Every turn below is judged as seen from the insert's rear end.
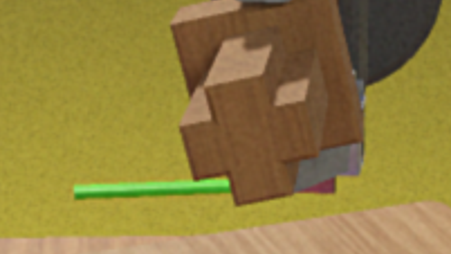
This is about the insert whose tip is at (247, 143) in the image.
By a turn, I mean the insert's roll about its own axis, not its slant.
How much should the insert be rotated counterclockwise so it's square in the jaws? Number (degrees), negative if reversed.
+14
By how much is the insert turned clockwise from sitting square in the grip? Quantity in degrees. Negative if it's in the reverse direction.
+14
